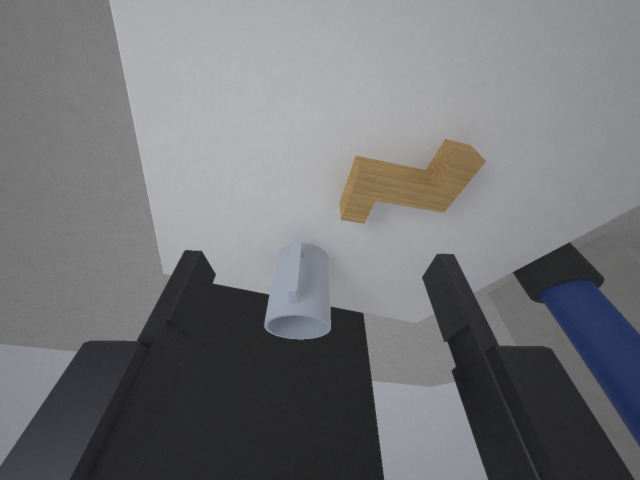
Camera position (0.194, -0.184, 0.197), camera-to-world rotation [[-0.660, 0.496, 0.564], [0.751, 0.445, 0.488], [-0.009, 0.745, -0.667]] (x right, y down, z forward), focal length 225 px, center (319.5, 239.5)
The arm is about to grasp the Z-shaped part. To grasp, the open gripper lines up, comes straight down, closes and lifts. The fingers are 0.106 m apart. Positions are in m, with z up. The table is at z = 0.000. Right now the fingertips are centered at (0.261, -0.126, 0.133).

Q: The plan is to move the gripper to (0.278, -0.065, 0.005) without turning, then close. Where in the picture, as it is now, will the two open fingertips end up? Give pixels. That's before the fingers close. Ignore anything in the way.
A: (303, 192) and (405, 194)

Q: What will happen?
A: A finger hits the Z-shaped part on the way in.

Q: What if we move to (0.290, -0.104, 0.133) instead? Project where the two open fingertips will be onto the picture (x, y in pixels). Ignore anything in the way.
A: (227, 298) and (402, 300)

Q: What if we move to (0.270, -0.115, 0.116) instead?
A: (232, 252) and (415, 254)

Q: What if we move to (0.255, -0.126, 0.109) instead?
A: (229, 221) and (425, 223)

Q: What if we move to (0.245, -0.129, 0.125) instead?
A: (221, 230) and (452, 233)

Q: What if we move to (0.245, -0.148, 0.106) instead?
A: (194, 182) and (419, 185)

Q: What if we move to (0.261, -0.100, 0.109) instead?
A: (264, 248) and (438, 250)

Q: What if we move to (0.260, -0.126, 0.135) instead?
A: (209, 265) and (431, 268)
